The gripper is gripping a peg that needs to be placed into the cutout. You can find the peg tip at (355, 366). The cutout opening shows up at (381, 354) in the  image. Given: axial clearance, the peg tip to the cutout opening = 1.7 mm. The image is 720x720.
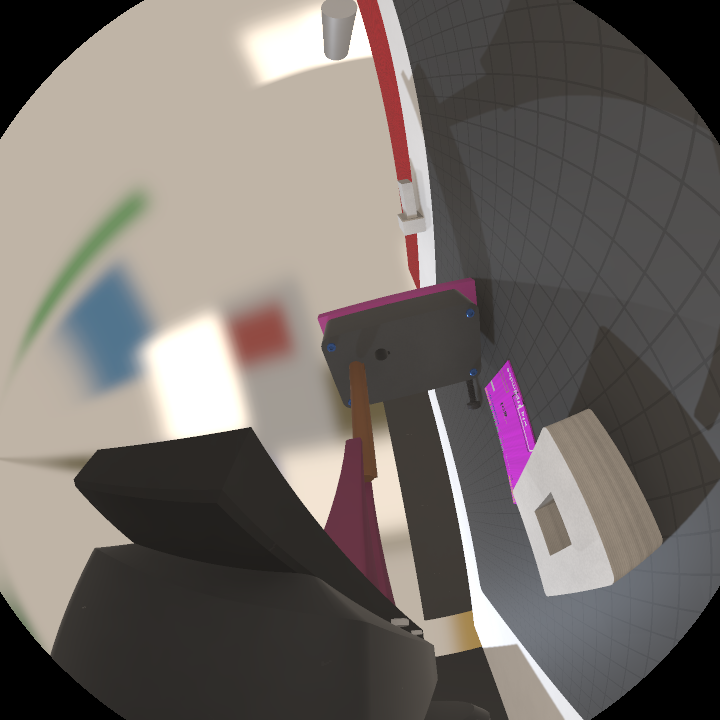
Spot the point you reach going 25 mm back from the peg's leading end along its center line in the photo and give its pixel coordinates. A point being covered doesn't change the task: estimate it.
(358, 400)
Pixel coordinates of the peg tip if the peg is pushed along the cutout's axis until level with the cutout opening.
(355, 364)
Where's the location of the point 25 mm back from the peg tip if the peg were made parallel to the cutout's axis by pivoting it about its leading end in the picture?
(356, 394)
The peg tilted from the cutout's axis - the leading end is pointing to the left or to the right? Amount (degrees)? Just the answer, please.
left, 1°
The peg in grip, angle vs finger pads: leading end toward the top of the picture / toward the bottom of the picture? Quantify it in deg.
up, 13°
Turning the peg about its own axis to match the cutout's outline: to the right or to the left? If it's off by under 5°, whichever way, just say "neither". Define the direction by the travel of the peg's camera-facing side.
neither
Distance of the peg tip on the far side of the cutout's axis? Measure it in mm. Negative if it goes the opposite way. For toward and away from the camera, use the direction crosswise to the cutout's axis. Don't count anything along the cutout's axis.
4.5
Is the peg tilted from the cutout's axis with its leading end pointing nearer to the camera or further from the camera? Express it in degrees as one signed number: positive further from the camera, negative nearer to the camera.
-8
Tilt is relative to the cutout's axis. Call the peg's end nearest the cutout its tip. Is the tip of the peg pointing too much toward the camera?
Yes
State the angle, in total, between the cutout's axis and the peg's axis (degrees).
8°
